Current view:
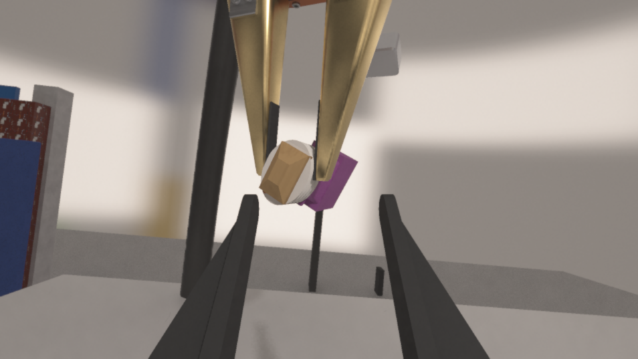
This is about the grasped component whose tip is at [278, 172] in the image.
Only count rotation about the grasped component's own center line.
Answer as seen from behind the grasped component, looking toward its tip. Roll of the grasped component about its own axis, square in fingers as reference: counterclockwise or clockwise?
Counterclockwise
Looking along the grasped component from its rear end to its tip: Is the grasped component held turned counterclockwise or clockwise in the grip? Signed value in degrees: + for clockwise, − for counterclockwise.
-25
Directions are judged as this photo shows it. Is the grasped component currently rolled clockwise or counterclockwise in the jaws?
Clockwise
